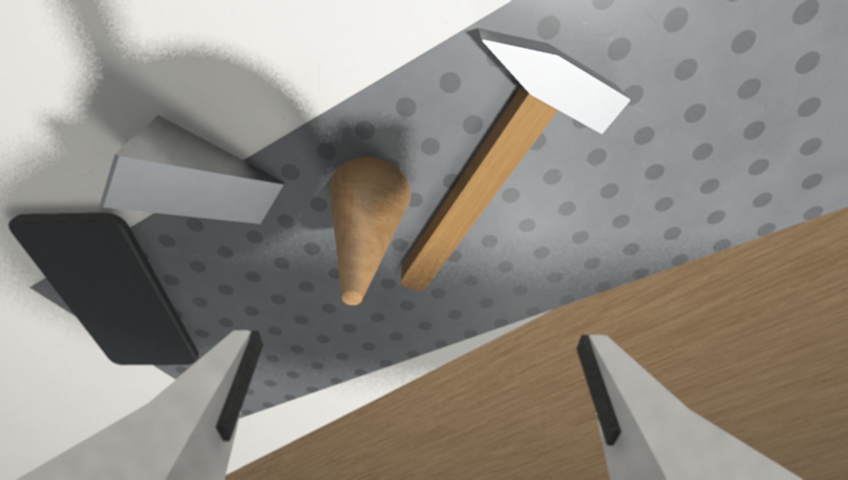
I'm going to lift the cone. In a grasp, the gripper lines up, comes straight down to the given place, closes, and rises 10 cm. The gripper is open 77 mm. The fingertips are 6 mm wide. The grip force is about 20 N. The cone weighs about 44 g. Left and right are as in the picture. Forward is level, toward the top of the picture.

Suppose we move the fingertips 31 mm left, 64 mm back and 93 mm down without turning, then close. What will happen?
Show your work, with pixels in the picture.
Open fingertips: (281, 269) and (437, 271)
Their height above the table: 73 mm
Way in: clear.
The fingers overlap it by 16 mm from their tips.
Width at the pads: 16 mm
Once gripped, the pads press on it about 15° from head-on.
Weight: about 44 g
Center of mass: (365, 219), 3 mm horizontally from the middle of where it's gripped
The pads can hold that.
Answer: It's held firmly, and lifts cleanly.
